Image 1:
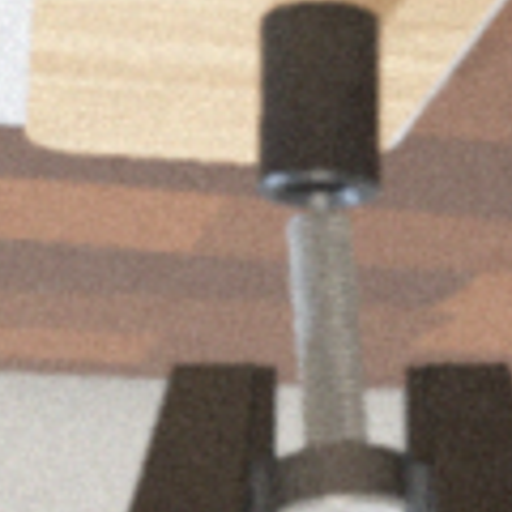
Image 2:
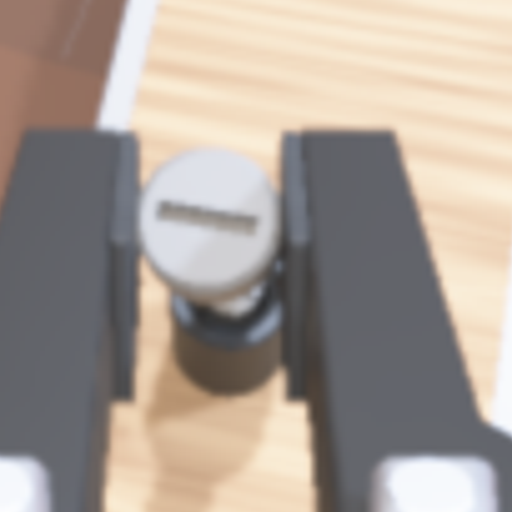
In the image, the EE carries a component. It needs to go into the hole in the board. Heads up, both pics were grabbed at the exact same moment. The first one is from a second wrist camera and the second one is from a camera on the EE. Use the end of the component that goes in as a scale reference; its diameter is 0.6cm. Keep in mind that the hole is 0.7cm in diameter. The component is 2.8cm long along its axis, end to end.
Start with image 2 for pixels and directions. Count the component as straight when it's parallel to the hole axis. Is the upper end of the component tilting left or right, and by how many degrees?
Left, 4 degrees

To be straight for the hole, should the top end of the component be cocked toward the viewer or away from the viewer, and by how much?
Away from the viewer, 8°

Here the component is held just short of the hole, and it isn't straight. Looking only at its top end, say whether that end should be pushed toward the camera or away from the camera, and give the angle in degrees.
Away from the camera, 8°
